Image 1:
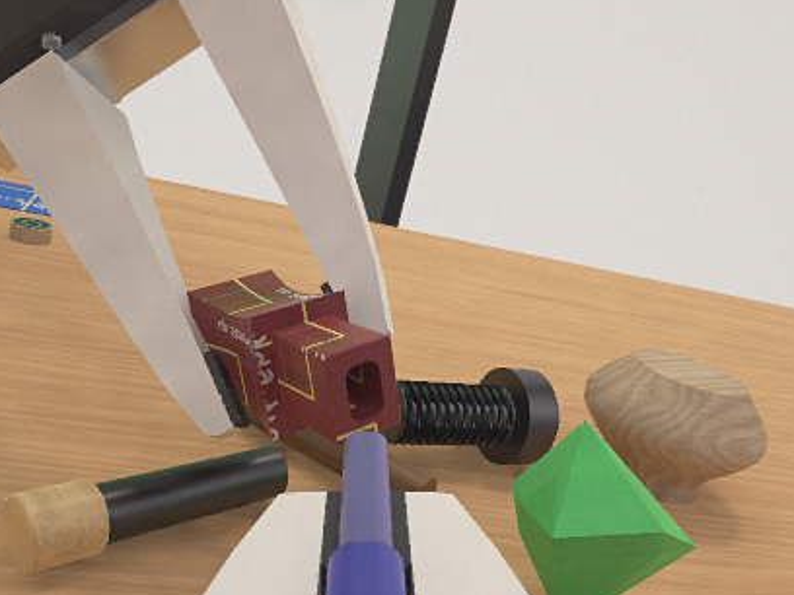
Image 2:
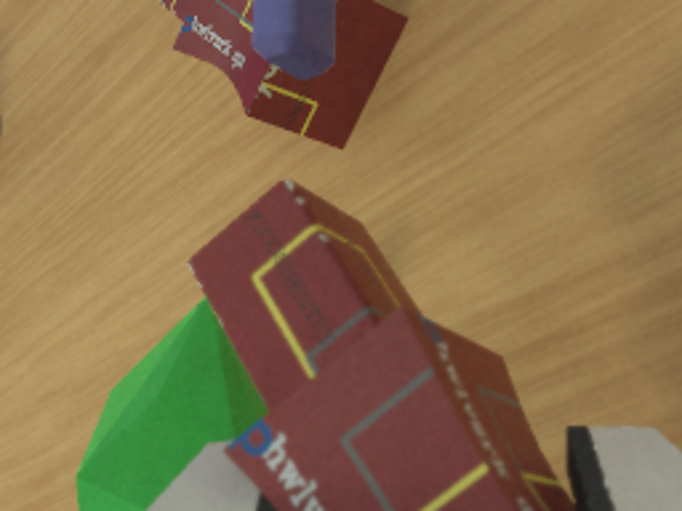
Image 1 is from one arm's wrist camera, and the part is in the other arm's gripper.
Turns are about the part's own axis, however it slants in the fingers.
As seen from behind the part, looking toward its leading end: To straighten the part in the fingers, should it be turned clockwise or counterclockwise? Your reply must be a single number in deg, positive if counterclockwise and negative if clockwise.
-26
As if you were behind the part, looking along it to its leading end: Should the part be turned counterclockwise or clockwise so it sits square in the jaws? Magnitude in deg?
26° clockwise
